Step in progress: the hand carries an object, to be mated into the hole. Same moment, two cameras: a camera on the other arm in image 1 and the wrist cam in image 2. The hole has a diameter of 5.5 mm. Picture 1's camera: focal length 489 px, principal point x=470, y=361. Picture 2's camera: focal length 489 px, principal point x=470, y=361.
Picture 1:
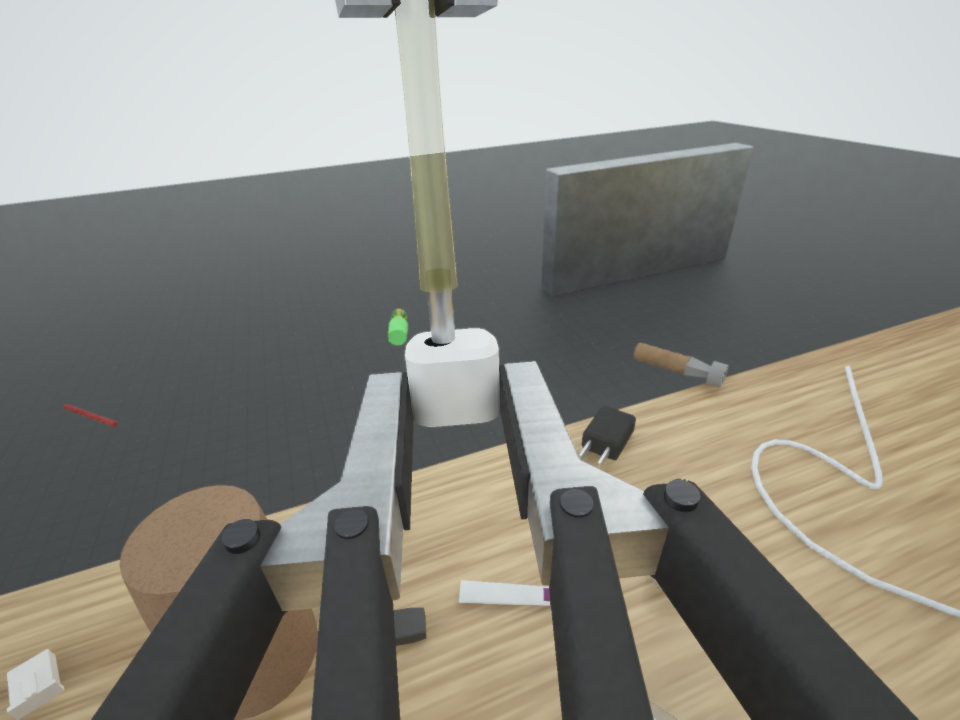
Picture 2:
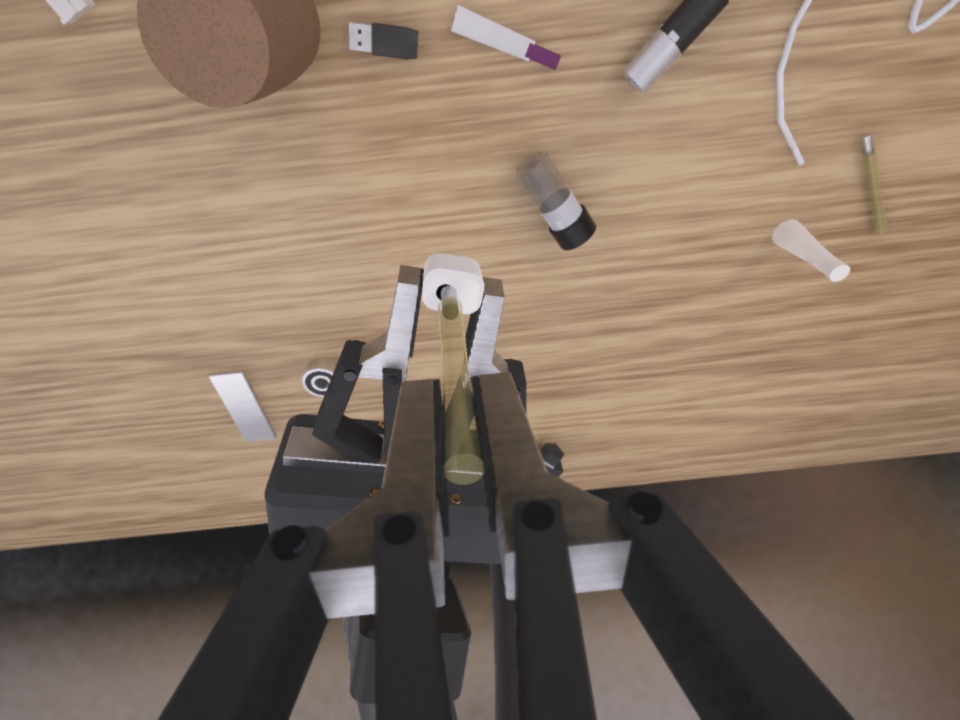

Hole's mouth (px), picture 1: x=438, y=341
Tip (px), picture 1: x=443, y=339
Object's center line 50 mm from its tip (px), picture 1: x=418, y=52
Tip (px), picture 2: x=448, y=292
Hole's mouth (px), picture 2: x=445, y=292
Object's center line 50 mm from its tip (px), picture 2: x=456, y=381
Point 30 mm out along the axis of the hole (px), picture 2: x=448, y=338
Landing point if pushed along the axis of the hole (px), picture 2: x=448, y=292
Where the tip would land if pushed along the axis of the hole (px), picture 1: x=443, y=340
